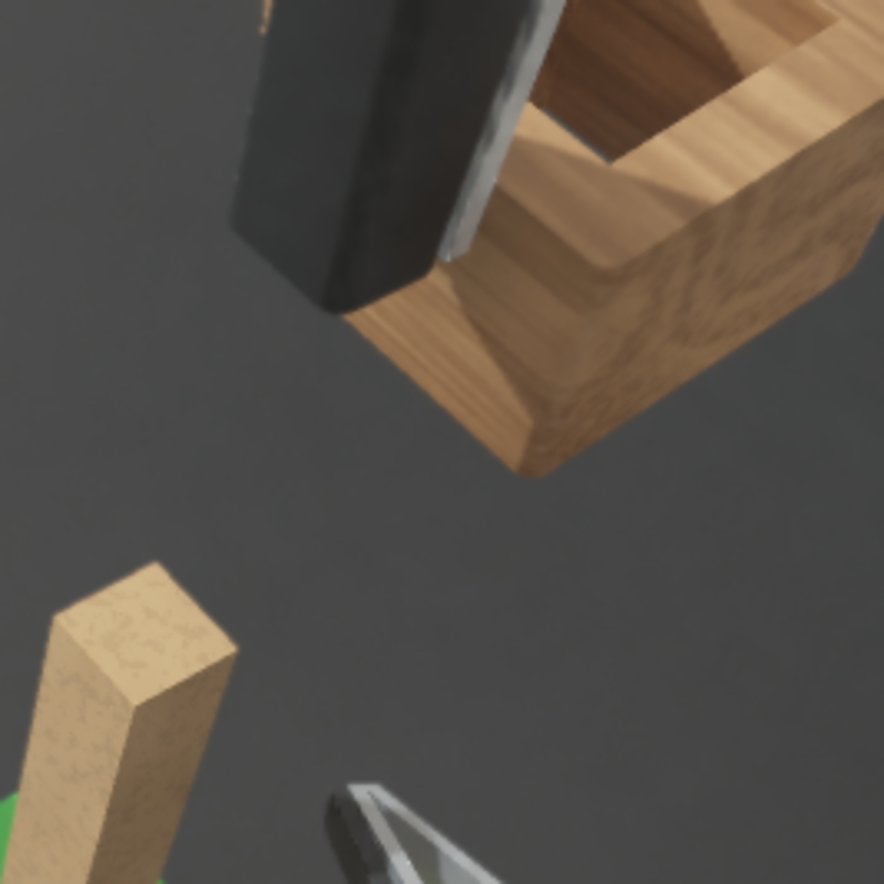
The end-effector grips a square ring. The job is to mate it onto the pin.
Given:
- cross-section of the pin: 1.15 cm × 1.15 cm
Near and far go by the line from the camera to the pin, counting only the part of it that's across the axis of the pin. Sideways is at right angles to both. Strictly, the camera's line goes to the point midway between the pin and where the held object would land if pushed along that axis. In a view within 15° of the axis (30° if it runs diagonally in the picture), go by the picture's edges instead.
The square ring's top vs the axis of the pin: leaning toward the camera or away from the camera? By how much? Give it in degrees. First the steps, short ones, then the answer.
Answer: Bottom at (539,241)
10 mm back along its center line: (576,123)
If it were straight, that would be at (596,111)
The difference has a component of 14.5 px toward the camera
At about 10.06 px/mm, that's 14.5 / 10.06 = 1.4 mm
Its top leans asin(1.4 / 10) = 8° that way, so its bottom points away from the camera
Final answer: toward, 8°
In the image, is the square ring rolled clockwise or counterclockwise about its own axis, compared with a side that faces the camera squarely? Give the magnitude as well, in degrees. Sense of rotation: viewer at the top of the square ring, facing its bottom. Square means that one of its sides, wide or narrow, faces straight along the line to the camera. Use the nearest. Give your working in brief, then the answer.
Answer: Across its bottom, its midline runs from (394,121) to (699,374)
Square to the camera, that would run from (328,196) to (763,289)
So it's rolled about 34° clockwise
Final answer: clockwise, 34°
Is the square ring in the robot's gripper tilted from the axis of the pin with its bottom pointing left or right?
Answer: right
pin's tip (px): (145,632)
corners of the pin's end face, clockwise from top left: (54,616), (156,562), (238,649), (134,706)
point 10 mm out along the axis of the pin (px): (165,558)
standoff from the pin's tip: 46.7 mm
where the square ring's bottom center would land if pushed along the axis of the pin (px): (353,668)
